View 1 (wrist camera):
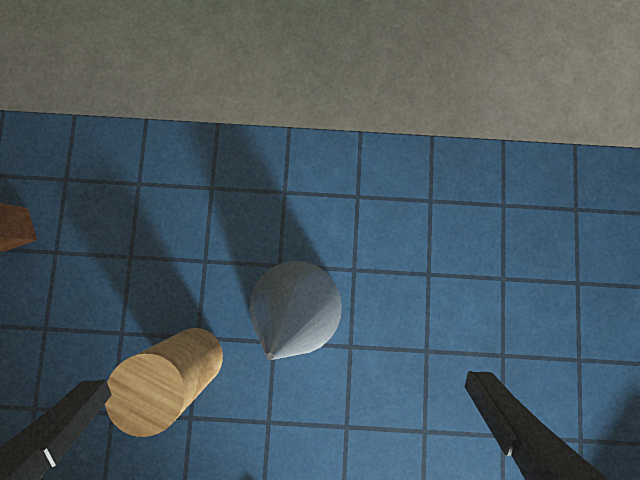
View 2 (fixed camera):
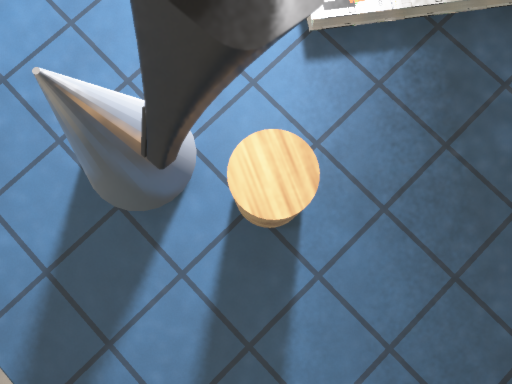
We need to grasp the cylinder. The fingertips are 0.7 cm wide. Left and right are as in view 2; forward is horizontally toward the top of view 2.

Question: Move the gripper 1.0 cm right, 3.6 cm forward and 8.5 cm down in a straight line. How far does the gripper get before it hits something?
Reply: All the way
